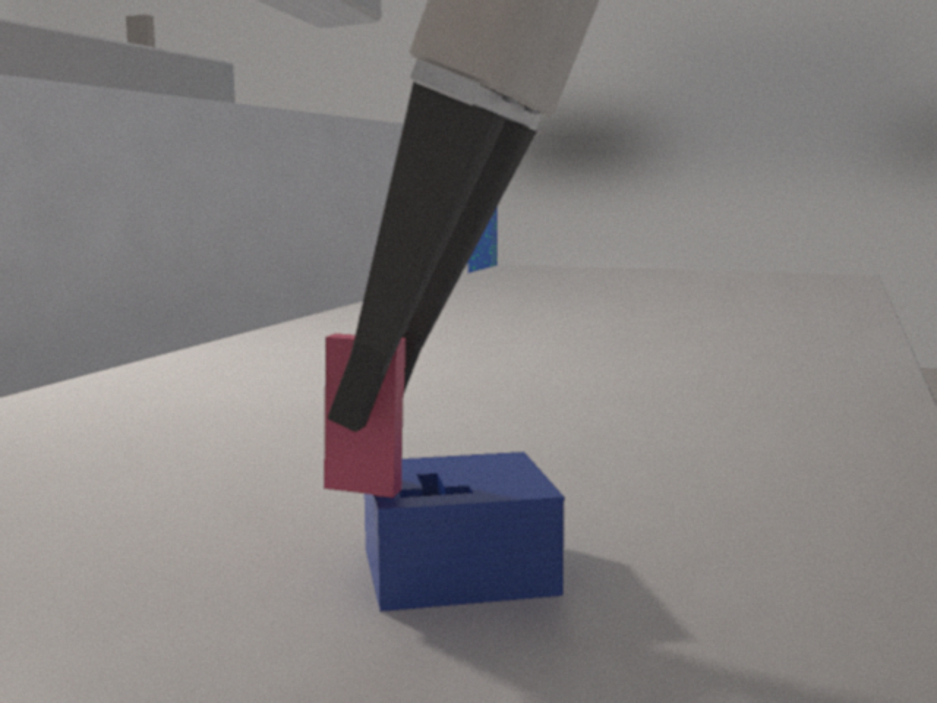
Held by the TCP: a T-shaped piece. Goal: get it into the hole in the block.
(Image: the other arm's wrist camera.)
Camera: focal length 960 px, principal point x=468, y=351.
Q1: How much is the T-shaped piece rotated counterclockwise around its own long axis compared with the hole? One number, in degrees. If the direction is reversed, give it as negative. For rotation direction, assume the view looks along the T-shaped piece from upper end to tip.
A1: -25

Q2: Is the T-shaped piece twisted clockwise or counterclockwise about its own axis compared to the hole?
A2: Clockwise

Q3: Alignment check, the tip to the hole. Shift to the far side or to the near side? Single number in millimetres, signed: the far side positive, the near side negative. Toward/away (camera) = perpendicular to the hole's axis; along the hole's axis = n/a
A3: 1.3

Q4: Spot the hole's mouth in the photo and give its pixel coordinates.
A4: x=432, y=484

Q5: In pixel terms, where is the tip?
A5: x=370, y=482

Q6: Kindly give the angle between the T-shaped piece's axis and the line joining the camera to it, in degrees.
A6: 72 degrees

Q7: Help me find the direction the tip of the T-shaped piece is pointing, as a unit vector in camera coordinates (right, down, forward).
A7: [-0.04, 0.98, 0.17]

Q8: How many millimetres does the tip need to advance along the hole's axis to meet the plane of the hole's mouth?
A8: 1.6 mm

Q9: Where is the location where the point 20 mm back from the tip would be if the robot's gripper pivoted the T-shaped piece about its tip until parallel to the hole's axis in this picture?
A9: x=369, y=425

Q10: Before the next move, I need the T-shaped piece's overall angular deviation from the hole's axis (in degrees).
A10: 2 degrees
